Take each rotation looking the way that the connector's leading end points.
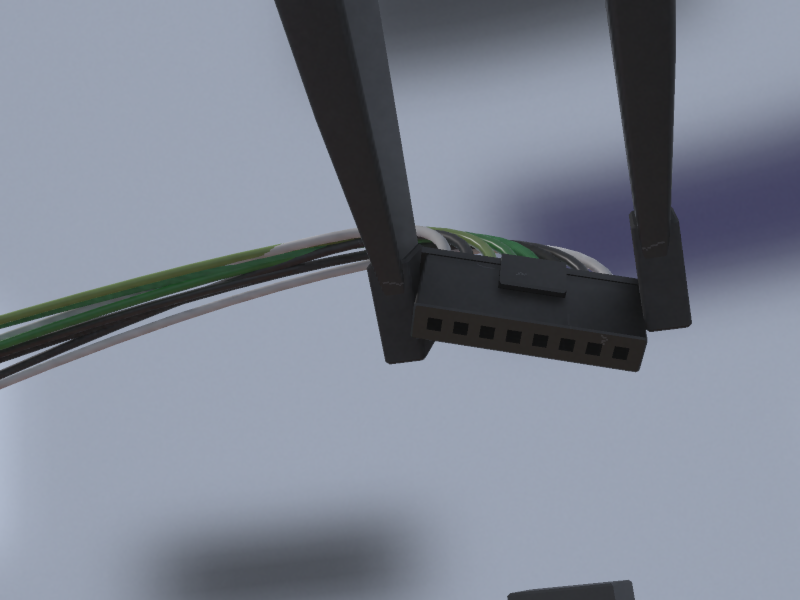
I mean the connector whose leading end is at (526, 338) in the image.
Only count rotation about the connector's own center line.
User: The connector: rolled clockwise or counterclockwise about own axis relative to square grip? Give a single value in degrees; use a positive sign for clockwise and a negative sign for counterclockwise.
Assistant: -19

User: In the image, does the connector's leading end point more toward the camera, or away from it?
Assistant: Toward
